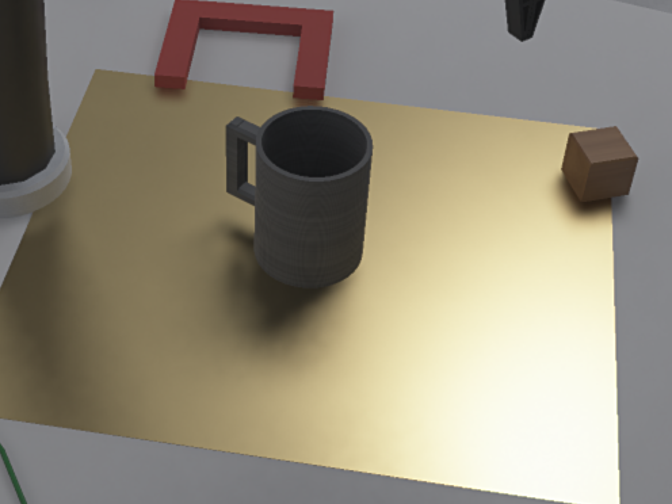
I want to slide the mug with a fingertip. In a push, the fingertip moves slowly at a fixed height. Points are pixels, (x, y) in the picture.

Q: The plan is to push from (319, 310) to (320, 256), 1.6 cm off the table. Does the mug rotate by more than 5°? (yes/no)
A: yes
